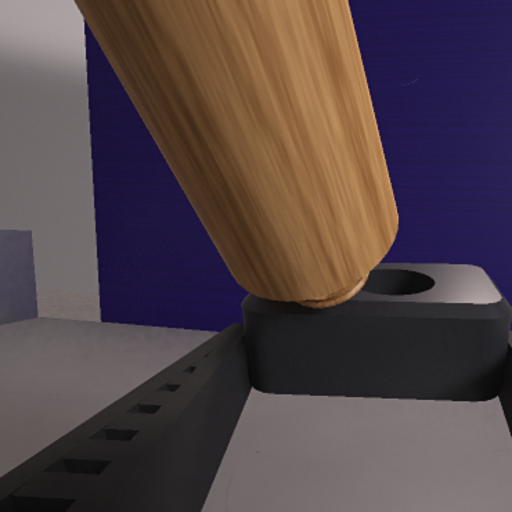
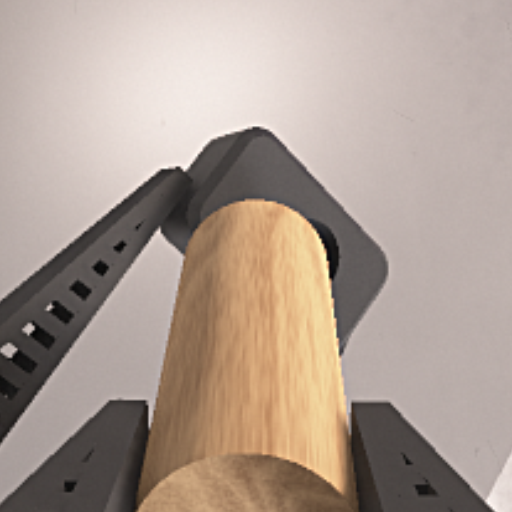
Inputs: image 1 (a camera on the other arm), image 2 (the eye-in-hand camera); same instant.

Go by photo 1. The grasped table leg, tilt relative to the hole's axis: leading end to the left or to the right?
right
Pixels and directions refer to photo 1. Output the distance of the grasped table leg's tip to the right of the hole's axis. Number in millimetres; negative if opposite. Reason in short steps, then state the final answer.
Leading end at [327, 275], hole at [392, 280]
Gap along the axis ≈ 4.0 mm
Pushed straight in, it lands at [328, 296]
Its miss has a component of 63.8 px to the left
Scale that way ≈ 5.25 px/mm
Offset = 63.8 / 5.25 = 12.2 mm
Answer: -12.2
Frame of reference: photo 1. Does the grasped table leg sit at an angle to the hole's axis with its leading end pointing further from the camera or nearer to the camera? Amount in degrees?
further, 30°
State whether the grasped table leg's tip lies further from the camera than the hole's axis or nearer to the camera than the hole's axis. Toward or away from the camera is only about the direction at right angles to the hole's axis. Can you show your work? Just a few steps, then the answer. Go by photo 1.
Photo 1: leading end at [327, 275], hole at [392, 280]
Photo 2: leading end at [255, 257], hole at [307, 257]
Let g be the gap along the axis, d the offset away from photo 1's camera, and s the offset to the right in photo 1
s ≈ -12.2 mm
In photo 1 it looks 0.7 mm out along the axis: 0.95 g + 0.31 d + 0.02 s = 0.7
In photo 2 it looks 0.2 mm across the axis (down is positive): -0.81 d + 0.59 s = 0.2
Solving: g = 4.0 mm, d = -9.1 mm
Answer: nearer
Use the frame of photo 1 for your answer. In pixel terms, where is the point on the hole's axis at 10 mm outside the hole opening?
[394, 231]
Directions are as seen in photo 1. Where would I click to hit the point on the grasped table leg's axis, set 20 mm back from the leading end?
[291, 183]
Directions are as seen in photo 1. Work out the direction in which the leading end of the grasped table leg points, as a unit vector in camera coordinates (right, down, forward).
[0.22, 0.61, 0.76]
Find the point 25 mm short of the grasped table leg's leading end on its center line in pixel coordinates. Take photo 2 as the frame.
[254, 296]
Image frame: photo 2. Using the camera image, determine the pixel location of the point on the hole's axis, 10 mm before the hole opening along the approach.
[333, 258]
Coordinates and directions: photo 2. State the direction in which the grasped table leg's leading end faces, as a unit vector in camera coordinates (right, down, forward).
[0.03, -0.40, 0.91]
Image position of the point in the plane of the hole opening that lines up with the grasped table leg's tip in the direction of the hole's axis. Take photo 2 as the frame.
[246, 257]
